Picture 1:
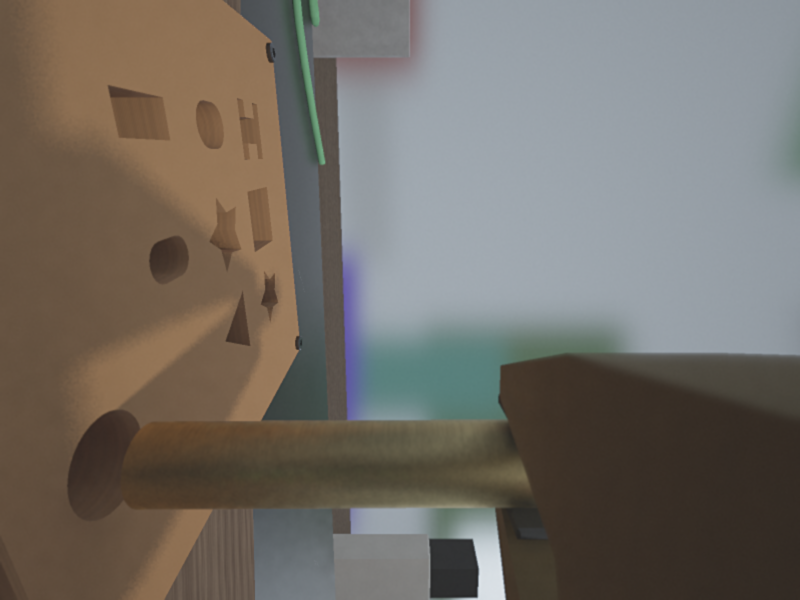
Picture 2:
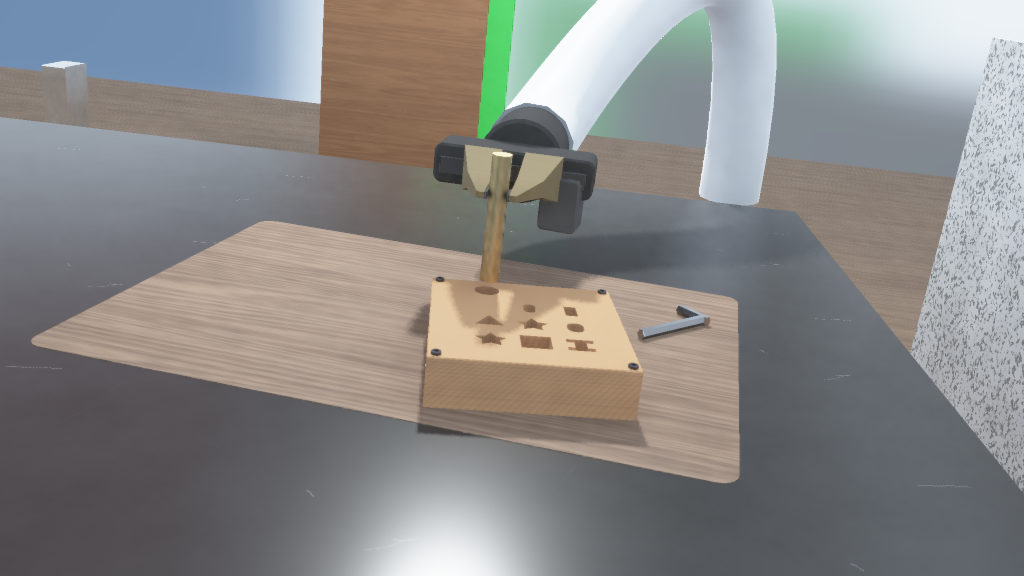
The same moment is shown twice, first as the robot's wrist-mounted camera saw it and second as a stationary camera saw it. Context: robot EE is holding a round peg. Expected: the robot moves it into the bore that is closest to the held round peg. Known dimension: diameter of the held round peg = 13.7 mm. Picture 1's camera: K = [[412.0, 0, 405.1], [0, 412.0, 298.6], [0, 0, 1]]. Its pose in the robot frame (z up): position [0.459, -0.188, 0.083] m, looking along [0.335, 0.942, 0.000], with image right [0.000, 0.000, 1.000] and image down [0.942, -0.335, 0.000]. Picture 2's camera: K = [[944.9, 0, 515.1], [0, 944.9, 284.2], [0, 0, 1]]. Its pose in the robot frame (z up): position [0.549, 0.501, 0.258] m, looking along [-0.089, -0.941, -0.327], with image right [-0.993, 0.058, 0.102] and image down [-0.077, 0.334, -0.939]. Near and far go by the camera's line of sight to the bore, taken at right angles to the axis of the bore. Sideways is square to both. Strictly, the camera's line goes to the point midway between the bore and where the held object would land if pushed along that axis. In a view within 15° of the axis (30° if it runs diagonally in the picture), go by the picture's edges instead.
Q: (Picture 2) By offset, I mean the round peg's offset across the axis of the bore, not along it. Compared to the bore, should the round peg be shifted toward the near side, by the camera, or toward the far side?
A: Toward the near side, 1.6 mm.
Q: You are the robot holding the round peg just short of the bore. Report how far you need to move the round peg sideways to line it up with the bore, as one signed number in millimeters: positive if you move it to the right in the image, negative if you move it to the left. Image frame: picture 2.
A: -1.0 mm
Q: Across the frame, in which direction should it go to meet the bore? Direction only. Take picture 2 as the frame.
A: left
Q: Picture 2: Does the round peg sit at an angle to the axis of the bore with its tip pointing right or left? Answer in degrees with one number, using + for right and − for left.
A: 0
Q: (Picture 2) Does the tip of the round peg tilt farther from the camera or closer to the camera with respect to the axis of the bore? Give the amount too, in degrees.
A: 0 degrees
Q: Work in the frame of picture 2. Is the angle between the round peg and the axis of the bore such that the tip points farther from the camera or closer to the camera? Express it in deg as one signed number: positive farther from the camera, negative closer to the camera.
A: 0
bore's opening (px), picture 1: [109, 462]
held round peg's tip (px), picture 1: [148, 463]
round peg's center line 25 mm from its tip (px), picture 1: [298, 463]
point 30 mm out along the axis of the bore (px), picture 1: [284, 462]
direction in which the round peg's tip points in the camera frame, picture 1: [-1.00, 0.01, 0.00]
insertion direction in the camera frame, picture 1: [-1.00, 0.00, 0.00]
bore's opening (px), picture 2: [486, 290]
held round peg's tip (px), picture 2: [489, 279]
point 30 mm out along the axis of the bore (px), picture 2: [490, 250]
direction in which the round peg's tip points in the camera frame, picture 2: [-0.11, 0.94, 0.33]
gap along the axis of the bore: 7.9 mm
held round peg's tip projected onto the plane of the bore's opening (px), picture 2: [488, 289]
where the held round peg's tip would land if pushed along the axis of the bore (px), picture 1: [101, 463]
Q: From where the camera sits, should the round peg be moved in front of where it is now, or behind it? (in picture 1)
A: behind
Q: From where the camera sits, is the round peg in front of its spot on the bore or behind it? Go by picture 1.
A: in front
